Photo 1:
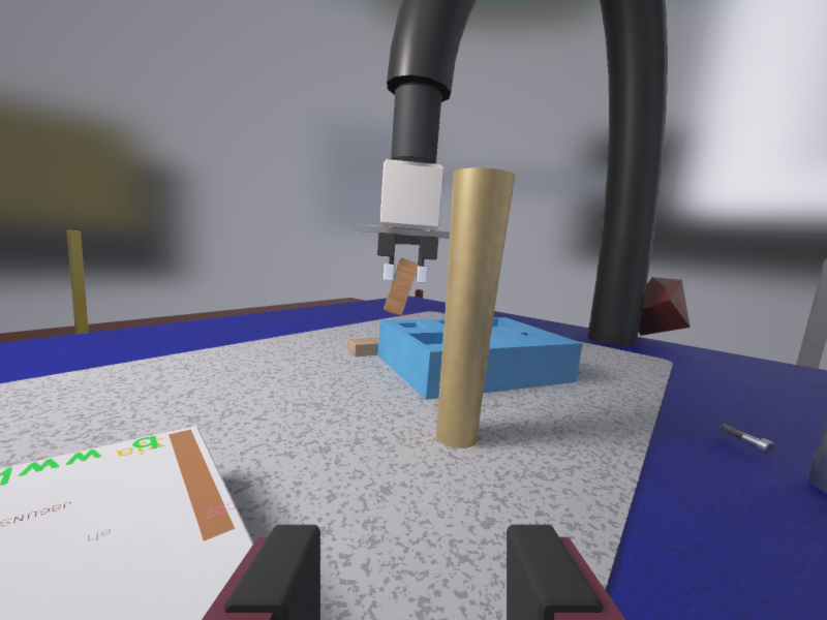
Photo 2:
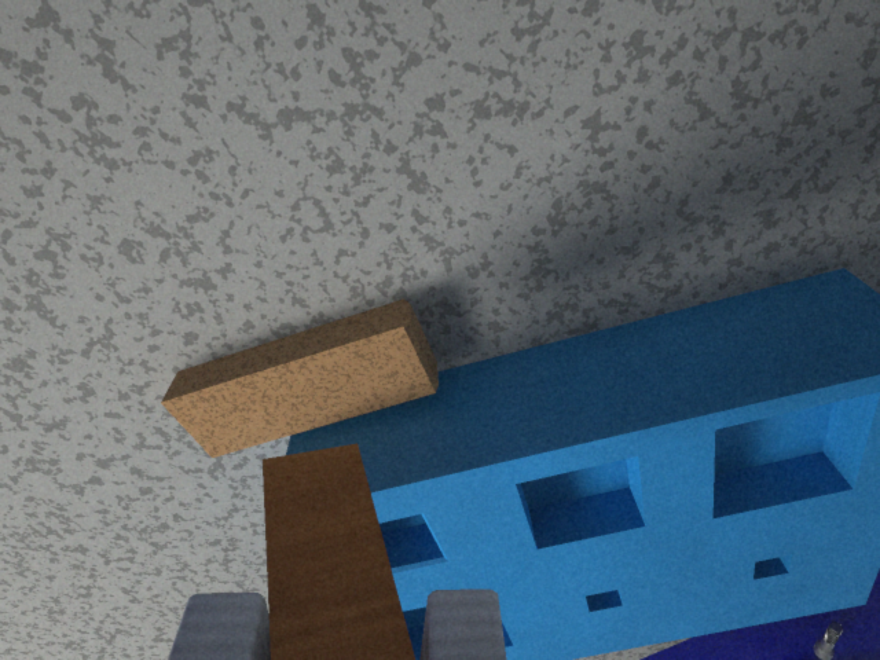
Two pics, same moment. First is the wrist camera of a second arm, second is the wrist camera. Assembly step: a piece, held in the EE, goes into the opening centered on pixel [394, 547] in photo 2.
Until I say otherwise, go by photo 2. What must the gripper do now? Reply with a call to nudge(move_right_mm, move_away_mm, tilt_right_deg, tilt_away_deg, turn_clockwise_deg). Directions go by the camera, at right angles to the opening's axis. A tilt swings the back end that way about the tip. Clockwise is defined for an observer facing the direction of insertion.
nudge(18.8, 28.3, -14, 8, -21)
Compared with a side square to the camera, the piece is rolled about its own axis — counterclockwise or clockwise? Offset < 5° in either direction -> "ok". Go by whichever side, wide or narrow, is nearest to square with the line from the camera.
ok
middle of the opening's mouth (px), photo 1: (410, 324)
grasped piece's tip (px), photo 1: (392, 312)
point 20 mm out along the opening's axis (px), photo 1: (412, 302)
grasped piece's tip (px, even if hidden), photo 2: (313, 481)
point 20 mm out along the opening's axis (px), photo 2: (392, 635)
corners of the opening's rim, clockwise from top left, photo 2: (341, 534), (420, 516), (444, 560), (371, 576)
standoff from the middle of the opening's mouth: 3.9 mm
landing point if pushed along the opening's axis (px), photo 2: (316, 465)
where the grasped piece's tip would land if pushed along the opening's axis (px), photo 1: (391, 316)
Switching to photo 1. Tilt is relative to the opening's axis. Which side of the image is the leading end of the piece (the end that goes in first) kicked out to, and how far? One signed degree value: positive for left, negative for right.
14°
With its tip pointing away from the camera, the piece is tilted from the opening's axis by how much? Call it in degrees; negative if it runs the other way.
-7
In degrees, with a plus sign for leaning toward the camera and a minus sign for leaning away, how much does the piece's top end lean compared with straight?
-7°
